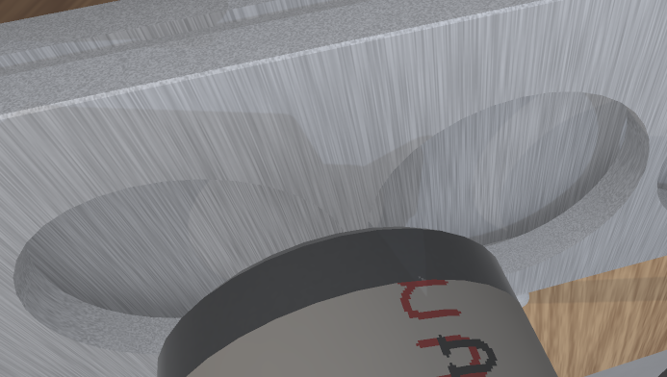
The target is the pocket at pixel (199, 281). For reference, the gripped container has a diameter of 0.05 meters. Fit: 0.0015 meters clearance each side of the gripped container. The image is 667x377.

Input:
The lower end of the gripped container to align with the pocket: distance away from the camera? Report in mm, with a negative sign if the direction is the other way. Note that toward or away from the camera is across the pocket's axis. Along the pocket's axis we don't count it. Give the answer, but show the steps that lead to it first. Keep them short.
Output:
Leading end at (342, 328), pocket at (199, 281)
Gap along the axis ≈ 17.8 mm
Pushed straight in, it lands at (325, 231)
Its miss has a component of 35.1 px nearer to the camera
Scale that way ≈ 3.32 px/mm
Offset = 35.1 / 3.32 = 10.6 mm
Answer: +10.6
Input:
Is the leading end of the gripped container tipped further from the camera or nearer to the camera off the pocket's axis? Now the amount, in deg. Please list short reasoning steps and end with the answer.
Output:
If it were straight, the gripped container would be seen about 64° from end-on
It's seen about 62° from end-on
Its rear end leans 64 - 62 = 2° nearer to the camera, so its leading end points further from the camera
Answer: further, 2 degrees
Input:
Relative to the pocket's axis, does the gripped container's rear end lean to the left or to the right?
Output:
right
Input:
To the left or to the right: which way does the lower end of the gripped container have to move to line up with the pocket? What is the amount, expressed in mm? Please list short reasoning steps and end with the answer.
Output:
Leading end at (342, 328), pocket at (199, 281)
Gap along the axis ≈ 17.8 mm
Pushed straight in, it lands at (325, 231)
Its miss has a component of 129.9 px to the right
Scale that way ≈ 6.11 px/mm
Offset = 129.9 / 6.11 = 21.3 mm
Answer: left, 21.3 mm
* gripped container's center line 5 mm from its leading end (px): (350, 360)
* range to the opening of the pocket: 10.4 cm
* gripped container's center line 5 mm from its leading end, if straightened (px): (348, 361)
